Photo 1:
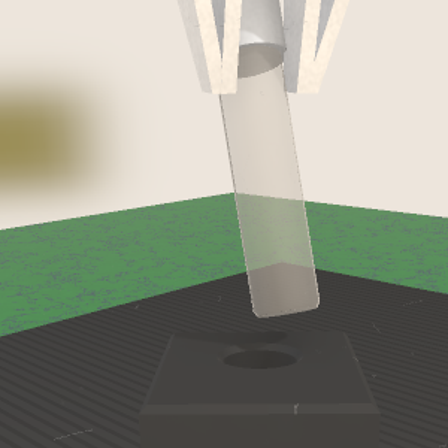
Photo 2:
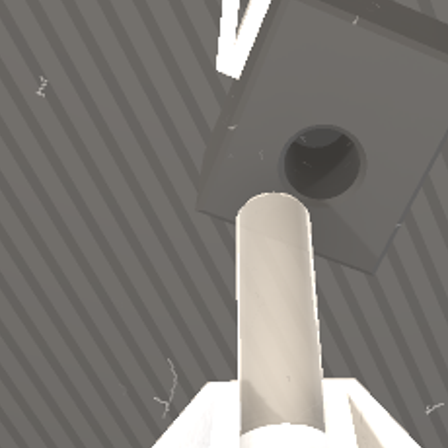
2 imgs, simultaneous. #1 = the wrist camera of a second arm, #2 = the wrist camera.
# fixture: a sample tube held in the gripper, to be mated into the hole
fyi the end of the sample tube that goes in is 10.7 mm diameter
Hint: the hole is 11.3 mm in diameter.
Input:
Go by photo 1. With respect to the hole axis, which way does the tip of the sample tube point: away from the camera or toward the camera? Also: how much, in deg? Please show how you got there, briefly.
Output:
If it were straight, the sample tube would be seen about 76° from end-on
It's seen about 93° from end-on
Its tail end leans 93 - 76 = 17° away from the camera, so its tip points toward the camera
Answer: Toward, 17°

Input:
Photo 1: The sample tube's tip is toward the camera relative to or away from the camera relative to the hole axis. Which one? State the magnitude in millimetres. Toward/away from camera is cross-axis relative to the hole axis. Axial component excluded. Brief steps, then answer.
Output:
Photo 1: tip at (287, 312), hole at (259, 355)
Photo 2: tip at (272, 216), hole at (322, 166)
Let g be the gap along the axis, d the offset away from photo 1's camera, and s the offset to the right in photo 1
s ≈ 4.3 mm
In photo 1 it looks 6.8 mm out along the axis: 0.96 g + 0.3 d - 0.01 s = 6.8
In photo 2 it looks 6.1 mm out along the axis: 0.38 g + 0.78 d - 0.5 s = 6.1
Solving: g = 4.5 mm, d = 8.4 mm
Answer: Away, 8.4 mm

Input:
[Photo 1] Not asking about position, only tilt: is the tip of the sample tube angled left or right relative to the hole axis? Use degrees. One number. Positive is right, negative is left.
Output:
+9
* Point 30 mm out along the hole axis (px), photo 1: (258, 147)
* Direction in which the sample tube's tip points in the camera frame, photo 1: [0.16, 0.99, 0.03]
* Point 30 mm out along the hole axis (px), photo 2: (334, 261)
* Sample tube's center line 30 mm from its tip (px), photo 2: (280, 383)
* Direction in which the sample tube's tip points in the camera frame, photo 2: [-0.01, -0.76, 0.65]
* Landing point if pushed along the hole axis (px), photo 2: (272, 203)
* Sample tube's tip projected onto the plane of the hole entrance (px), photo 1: (287, 339)
